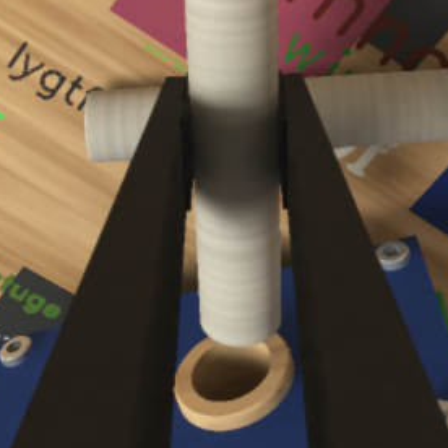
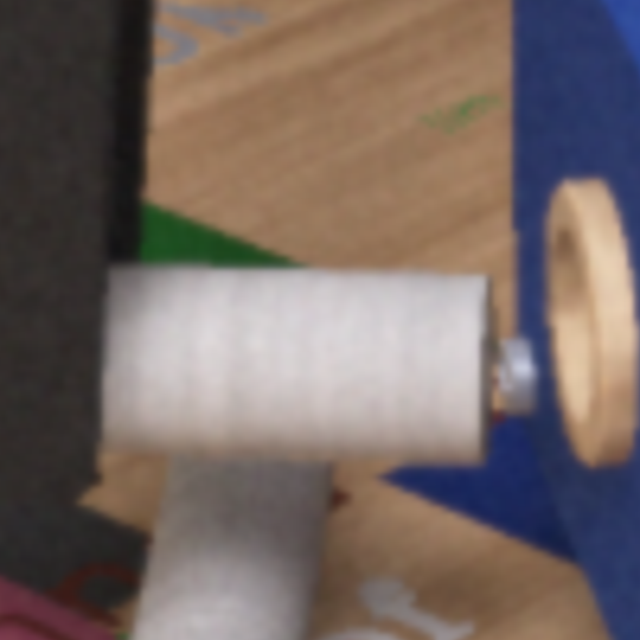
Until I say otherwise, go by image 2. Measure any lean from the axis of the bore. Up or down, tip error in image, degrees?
Down 7°

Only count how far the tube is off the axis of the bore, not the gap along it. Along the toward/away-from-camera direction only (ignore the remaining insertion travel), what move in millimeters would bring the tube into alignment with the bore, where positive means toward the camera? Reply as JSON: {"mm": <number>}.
{"mm": 5.4}

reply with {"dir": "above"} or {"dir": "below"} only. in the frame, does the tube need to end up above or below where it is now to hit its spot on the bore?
{"dir": "above"}

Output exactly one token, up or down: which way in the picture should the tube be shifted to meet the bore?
up

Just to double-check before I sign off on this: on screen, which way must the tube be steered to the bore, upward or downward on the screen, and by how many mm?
Upward, 2.7 mm

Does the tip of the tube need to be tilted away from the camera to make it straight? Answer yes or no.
yes

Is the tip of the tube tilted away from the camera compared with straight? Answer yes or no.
no

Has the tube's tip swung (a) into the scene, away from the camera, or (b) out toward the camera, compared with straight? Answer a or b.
b
